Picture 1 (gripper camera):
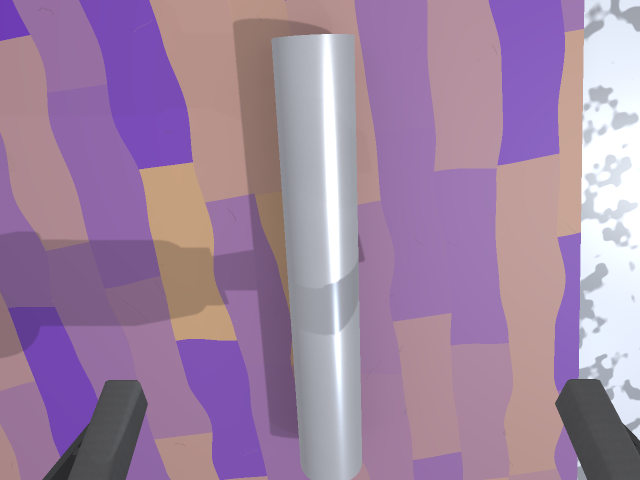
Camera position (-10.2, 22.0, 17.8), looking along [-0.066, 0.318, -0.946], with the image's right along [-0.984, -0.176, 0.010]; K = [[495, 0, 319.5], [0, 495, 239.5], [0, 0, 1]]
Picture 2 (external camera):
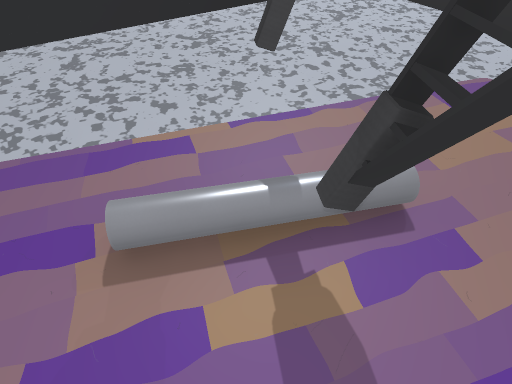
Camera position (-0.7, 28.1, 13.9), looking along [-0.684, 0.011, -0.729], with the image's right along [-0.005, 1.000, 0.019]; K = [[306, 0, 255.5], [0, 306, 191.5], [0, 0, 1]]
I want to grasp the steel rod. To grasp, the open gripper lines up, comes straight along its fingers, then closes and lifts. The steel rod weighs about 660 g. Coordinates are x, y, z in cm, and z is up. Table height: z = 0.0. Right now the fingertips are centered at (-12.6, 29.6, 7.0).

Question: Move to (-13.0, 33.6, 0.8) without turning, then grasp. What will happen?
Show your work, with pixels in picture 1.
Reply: Open fingertips: (198, 381) and (464, 381)
Their height above the table: 0.8 cm
Way in: clear.
The fingers overlap it by 2.0 cm from their tips.
Width at the pads: 2.5 cm
Once gripped, the pads press on it head-on.
Weight: about 660 g
Center of mass: (323, 280)
That's more twist than the pads can resist.
Answer: It swings in the fingers, since they grip too far from its center of mass.

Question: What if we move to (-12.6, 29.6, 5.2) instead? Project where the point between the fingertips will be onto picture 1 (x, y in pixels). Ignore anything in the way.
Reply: (348, 353)

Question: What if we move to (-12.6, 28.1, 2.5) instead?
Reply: (352, 271)

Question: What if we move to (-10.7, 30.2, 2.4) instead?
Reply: (287, 317)

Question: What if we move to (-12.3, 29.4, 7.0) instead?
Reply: (344, 385)
